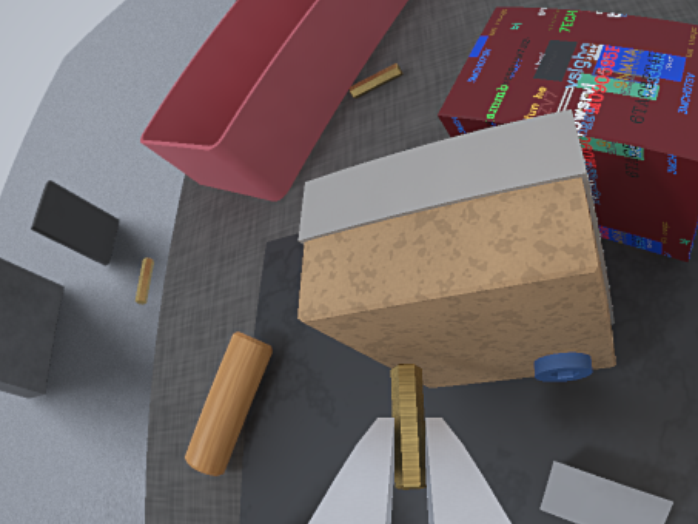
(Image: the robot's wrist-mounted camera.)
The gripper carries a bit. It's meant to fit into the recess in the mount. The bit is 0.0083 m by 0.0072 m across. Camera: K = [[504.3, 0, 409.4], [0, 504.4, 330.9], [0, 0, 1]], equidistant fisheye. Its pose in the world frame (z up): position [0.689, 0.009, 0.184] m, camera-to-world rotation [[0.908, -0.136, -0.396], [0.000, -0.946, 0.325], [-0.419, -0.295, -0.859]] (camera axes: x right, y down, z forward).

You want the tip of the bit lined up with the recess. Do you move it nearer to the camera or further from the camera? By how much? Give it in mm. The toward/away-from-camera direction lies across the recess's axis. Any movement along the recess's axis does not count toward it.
19.3 mm further
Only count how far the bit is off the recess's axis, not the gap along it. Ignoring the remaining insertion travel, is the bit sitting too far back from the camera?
No.
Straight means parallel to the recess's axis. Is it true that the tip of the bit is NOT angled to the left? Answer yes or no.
no
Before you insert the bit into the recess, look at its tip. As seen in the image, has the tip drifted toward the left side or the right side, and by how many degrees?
The left side, 3 degrees
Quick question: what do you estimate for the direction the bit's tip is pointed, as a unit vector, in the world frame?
[-0.08, 1.00, -0.06]
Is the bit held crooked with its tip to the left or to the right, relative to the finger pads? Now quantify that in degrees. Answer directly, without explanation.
3° left
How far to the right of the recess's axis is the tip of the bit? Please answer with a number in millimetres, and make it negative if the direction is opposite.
-44.4
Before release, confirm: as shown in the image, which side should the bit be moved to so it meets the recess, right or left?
Right
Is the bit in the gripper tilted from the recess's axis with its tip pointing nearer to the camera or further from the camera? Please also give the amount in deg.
4° further
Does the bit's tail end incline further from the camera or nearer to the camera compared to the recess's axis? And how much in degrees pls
4° nearer
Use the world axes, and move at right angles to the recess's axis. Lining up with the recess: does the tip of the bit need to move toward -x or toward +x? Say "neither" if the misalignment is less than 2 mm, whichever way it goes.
+x
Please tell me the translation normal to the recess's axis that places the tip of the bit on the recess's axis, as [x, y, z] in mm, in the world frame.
[37.7, 0.0, -30.3]
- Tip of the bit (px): (406, 367)
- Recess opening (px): (563, 374)
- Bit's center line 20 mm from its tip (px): (409, 441)
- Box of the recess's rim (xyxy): [549, 371, 577, 378]
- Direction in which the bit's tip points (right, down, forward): [-0.05, -0.91, 0.41]
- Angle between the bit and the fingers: 54°
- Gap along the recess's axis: 0.5 mm
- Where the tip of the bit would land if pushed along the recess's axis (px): (406, 365)
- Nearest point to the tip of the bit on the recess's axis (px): (563, 376)
